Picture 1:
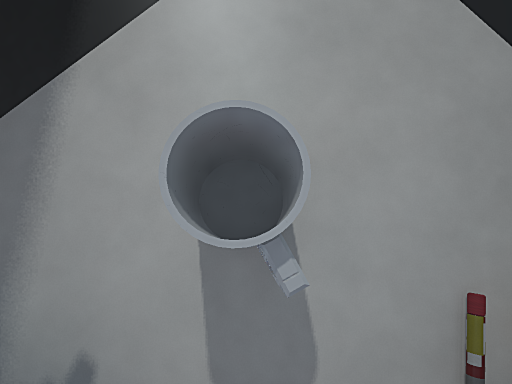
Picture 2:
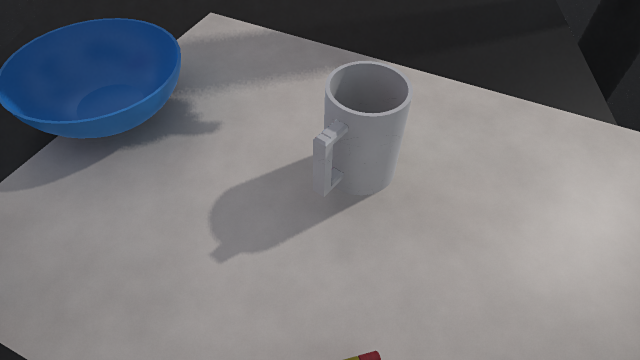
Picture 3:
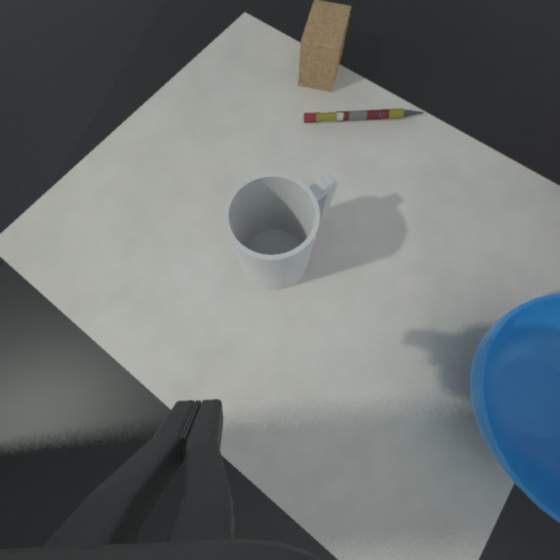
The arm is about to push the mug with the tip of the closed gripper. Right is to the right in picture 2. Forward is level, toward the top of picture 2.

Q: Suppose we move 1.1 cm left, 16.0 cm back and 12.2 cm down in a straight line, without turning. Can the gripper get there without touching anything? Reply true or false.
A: false
